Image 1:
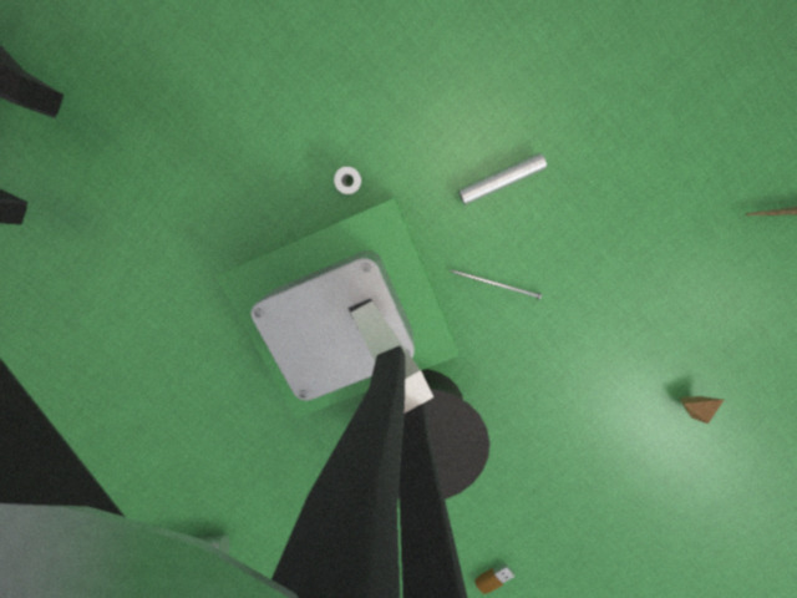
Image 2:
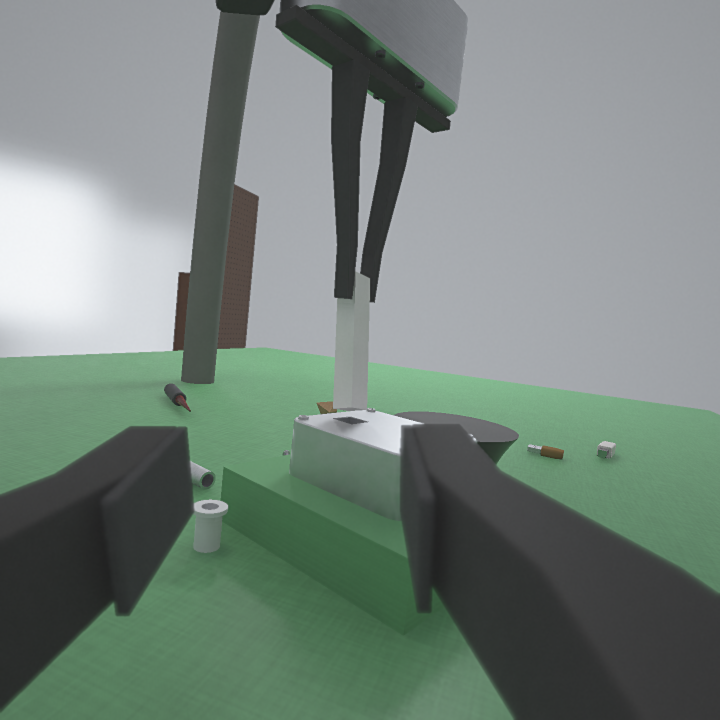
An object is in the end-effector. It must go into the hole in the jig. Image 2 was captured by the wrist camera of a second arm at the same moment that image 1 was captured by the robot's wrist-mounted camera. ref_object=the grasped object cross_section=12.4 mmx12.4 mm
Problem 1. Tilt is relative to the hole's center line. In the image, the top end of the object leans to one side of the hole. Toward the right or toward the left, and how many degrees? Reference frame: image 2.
Toward the left, 4°

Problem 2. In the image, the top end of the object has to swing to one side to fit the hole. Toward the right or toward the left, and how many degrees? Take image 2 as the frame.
Toward the right, 4°

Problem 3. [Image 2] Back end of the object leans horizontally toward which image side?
Left

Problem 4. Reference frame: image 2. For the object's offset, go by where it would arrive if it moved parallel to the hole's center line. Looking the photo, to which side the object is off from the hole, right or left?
Left

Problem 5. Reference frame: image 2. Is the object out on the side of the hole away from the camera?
Yes

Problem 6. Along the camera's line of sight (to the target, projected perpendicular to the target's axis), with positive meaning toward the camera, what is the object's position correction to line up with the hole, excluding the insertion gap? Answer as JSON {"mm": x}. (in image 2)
{"mm": 1.2}

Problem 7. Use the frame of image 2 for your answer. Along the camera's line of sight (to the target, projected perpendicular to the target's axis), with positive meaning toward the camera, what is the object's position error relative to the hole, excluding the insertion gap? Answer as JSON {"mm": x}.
{"mm": -1.2}

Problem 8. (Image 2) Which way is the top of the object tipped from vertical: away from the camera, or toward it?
away
